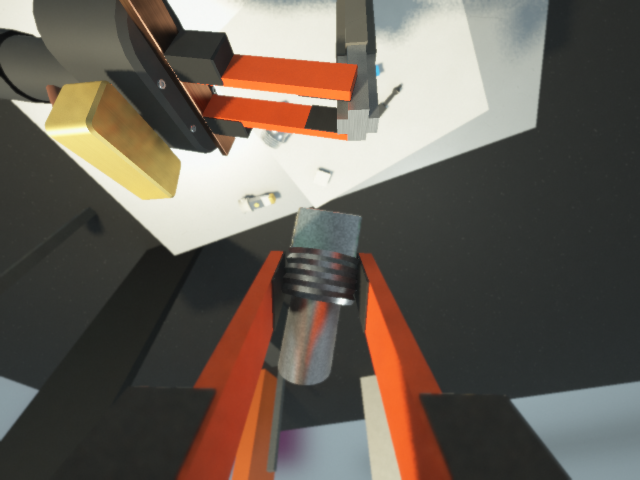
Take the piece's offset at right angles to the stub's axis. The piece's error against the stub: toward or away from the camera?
Toward
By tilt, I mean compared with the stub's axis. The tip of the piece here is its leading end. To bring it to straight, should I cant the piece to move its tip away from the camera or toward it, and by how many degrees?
Tip away from the camera, 9°
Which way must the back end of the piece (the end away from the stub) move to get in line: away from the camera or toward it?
Toward it
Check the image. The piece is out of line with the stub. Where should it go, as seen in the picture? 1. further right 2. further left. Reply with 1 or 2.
1
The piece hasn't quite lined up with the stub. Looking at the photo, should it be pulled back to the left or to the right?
It should be pulled back to the right.
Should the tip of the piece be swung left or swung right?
It should be swung left.
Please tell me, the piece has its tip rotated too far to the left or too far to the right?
Too far to the right.
